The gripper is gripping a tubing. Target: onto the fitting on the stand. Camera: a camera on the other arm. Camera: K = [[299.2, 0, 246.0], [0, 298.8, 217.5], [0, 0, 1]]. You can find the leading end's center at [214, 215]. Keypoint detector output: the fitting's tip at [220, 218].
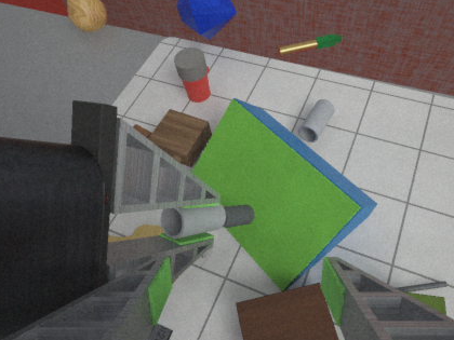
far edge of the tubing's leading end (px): [203, 216]
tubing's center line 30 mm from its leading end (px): [178, 221]
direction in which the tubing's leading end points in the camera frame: [0.56, -0.11, 0.82]
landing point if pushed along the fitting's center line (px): [224, 213]
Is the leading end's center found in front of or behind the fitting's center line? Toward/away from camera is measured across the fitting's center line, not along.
in front
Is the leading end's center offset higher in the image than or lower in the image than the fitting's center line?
higher
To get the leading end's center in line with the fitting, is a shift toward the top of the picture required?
no
